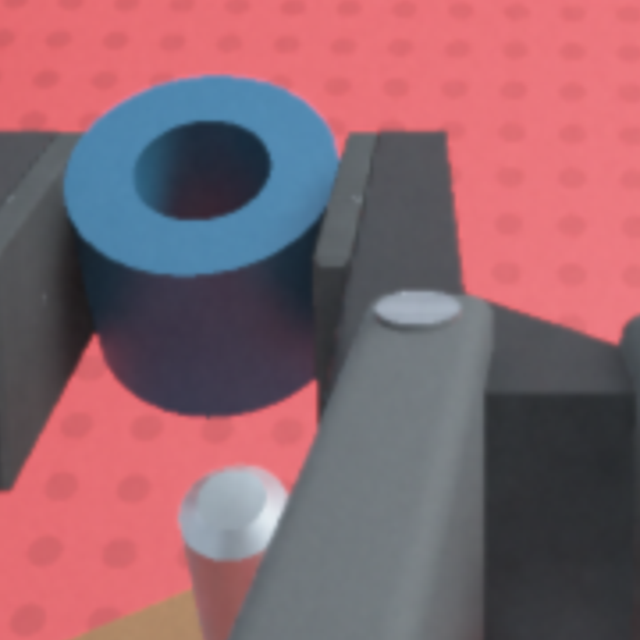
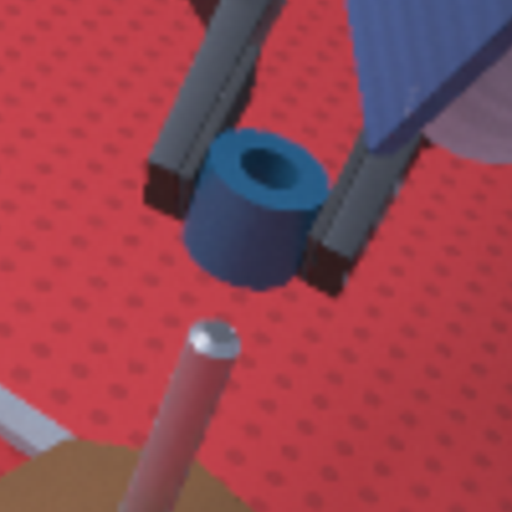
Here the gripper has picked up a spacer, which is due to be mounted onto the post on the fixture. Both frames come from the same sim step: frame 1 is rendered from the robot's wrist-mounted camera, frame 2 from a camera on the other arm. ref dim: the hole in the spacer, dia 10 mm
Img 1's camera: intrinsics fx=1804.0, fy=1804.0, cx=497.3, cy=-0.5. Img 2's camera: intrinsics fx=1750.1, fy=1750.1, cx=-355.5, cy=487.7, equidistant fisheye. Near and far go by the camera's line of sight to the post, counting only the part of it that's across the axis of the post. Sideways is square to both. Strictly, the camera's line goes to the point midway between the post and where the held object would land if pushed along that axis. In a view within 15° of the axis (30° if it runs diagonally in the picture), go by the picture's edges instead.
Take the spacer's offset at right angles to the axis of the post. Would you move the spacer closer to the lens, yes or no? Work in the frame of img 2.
No
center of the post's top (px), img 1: [231, 499]
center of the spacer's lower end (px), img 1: [225, 315]
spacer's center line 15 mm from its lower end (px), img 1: [205, 186]
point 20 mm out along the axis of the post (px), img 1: [206, 354]
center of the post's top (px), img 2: [218, 331]
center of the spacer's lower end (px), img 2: [240, 249]
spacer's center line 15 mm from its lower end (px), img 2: [266, 177]
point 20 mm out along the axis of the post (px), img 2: [252, 243]
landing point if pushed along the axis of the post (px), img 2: [205, 339]
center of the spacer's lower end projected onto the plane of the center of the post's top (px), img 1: [249, 465]
